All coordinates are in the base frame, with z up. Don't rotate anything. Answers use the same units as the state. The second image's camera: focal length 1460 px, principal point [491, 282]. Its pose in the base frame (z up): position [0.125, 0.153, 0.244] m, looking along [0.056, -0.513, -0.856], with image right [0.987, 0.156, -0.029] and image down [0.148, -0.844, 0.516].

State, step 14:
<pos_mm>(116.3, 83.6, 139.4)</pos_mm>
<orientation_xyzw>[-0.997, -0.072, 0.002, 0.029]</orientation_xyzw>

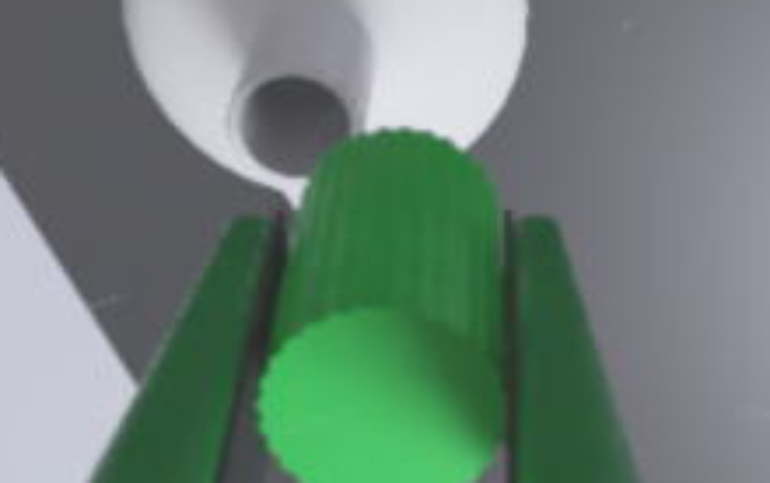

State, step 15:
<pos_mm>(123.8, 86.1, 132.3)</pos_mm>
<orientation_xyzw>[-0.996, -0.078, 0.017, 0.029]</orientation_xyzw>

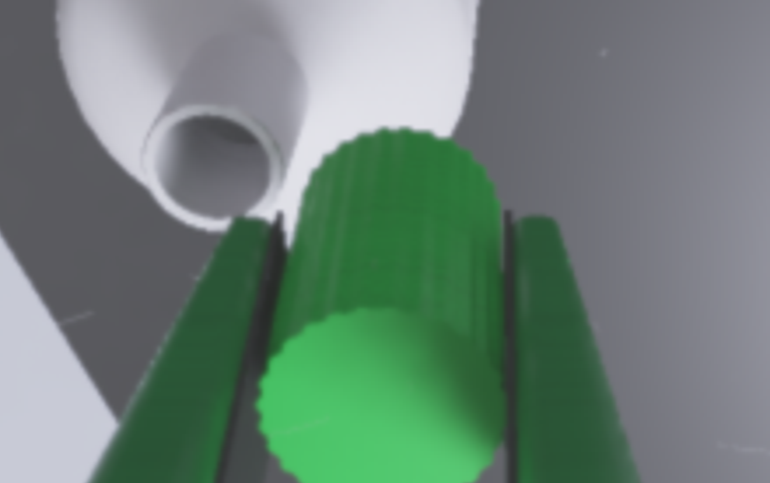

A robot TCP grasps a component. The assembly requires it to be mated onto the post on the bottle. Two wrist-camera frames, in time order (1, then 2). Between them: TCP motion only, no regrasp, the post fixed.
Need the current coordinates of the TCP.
(123.8, 86.1, 132.3)

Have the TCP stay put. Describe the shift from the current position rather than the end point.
(0.0, 0.0, 0.0)

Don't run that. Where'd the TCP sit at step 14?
(116.3, 83.6, 139.4)
